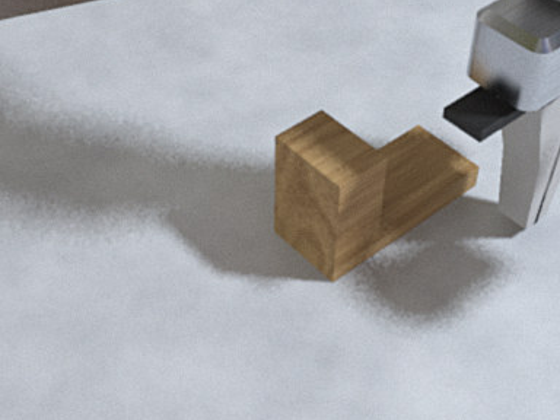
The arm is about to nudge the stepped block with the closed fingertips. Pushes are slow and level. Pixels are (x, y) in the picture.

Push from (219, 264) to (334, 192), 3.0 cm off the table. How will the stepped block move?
It slides along with almost no turn.
